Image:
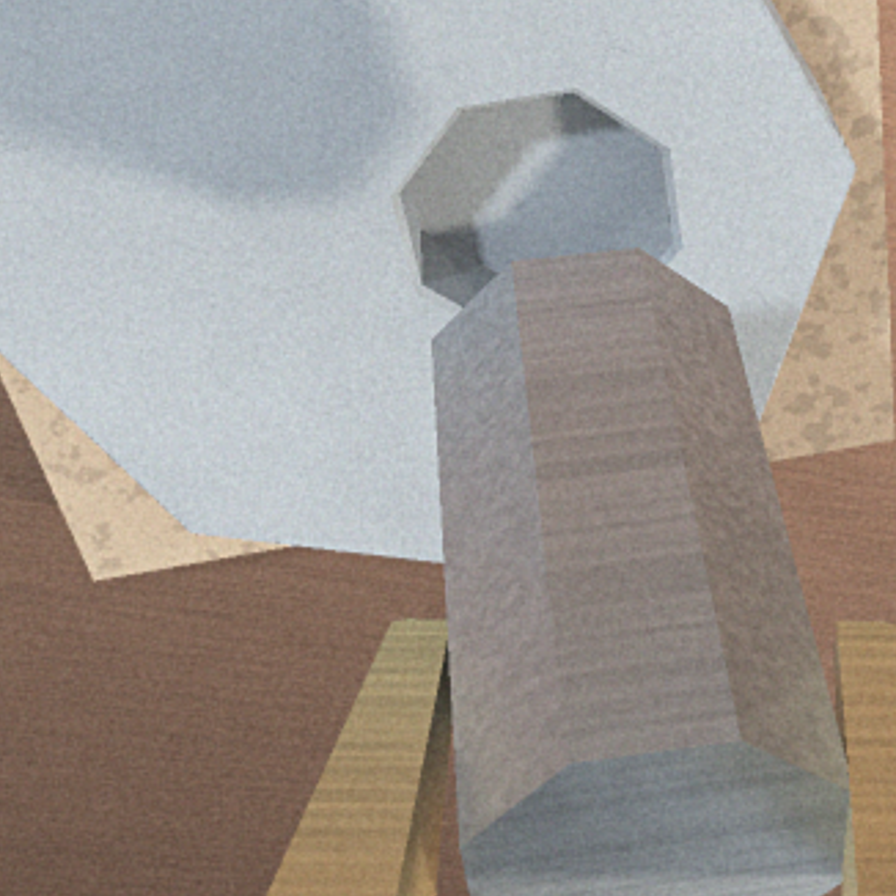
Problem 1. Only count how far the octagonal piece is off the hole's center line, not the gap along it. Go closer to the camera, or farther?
Farther.
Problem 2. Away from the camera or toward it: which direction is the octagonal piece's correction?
Away from the camera.
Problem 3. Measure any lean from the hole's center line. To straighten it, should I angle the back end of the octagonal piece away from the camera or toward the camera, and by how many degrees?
Toward the camera, 6 degrees
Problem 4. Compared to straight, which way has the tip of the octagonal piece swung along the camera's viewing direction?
Toward the camera
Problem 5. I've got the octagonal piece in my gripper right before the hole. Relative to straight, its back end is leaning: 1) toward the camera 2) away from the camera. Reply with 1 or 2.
2
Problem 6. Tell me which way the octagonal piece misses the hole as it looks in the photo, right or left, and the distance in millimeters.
Right, 2.4 millimeters
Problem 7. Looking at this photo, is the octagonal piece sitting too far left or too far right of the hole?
It's sitting too far right.
